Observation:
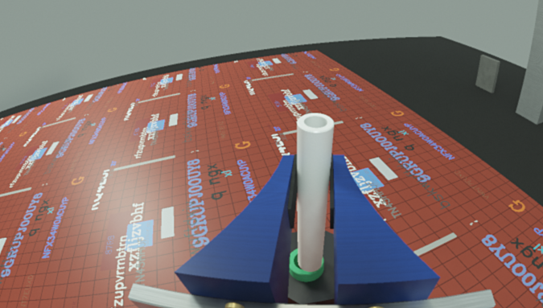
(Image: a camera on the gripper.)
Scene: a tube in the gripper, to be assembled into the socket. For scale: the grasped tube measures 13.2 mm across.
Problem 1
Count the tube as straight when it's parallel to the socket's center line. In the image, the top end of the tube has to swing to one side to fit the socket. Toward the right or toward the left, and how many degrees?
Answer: Toward the left, 3°
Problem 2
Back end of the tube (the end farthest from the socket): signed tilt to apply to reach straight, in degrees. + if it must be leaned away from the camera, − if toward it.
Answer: 3°
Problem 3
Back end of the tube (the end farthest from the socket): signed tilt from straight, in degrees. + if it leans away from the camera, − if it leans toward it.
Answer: -3°
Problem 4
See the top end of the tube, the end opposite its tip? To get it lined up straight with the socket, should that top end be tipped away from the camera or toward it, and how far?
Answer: Away from the camera, 3 degrees.
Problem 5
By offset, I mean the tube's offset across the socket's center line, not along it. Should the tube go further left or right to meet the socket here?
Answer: left
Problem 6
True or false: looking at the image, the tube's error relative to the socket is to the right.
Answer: True
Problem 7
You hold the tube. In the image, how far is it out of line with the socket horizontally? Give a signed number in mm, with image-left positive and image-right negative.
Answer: -2.4 mm
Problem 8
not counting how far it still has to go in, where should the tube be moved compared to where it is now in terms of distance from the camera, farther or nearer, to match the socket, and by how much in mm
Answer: farther, 5.1 mm
